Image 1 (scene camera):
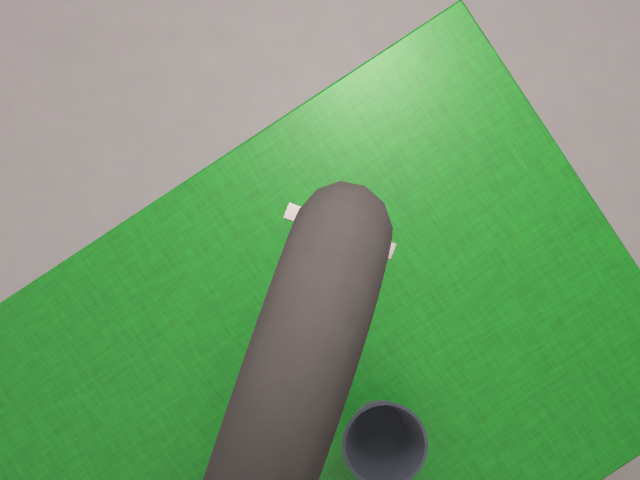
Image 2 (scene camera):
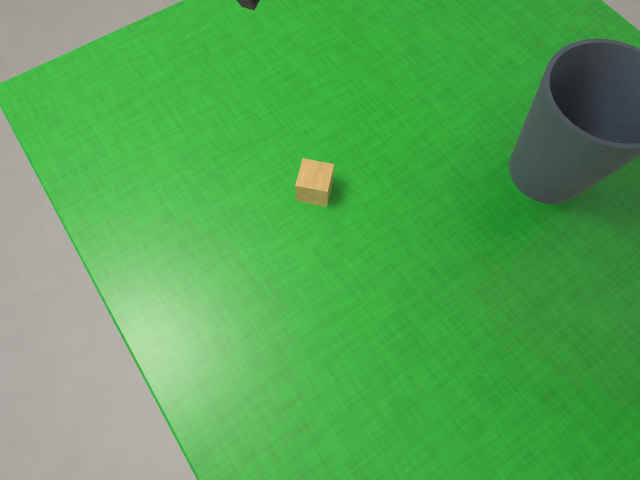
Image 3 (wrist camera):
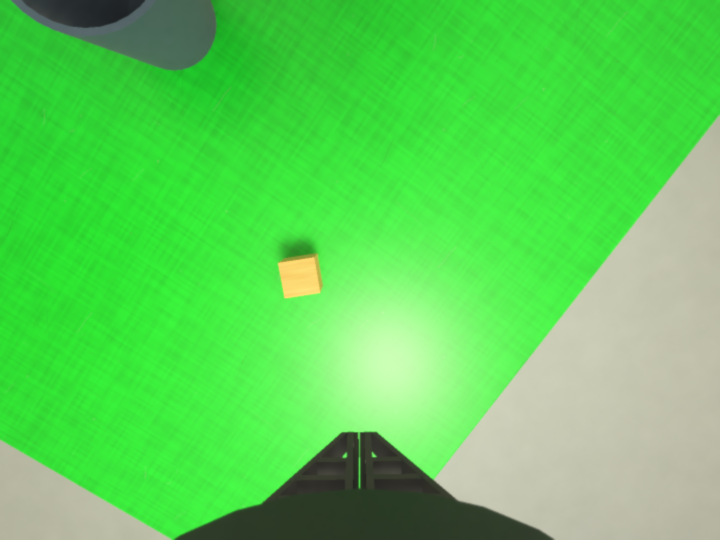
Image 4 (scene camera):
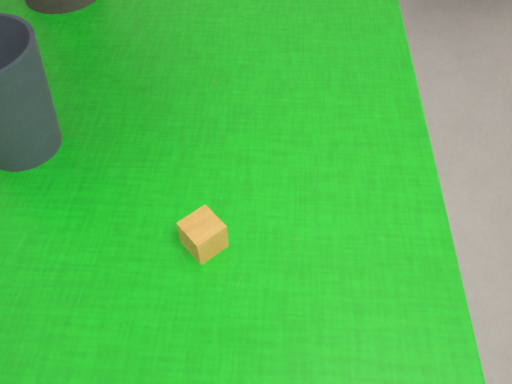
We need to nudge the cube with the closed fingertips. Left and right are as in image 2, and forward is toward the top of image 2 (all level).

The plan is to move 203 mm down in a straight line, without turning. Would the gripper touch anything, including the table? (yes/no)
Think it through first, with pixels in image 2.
Path of the gripper's tip: (252, 0) to (283, 224)
Height above the table: 209 mm to 7 mm
Nothing is in the way.
Answer: no
